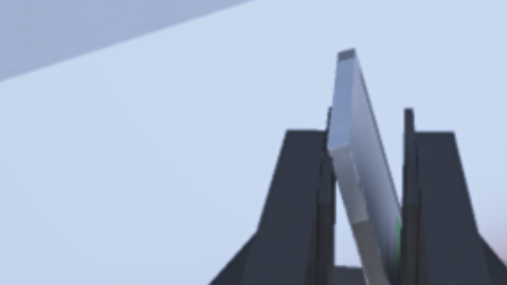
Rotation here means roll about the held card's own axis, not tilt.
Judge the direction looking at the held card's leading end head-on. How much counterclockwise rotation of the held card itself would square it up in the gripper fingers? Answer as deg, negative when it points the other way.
16.6
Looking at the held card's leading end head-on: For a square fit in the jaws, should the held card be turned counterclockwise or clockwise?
Counterclockwise
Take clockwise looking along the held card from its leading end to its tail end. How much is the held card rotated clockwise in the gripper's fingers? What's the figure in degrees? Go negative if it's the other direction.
16.6
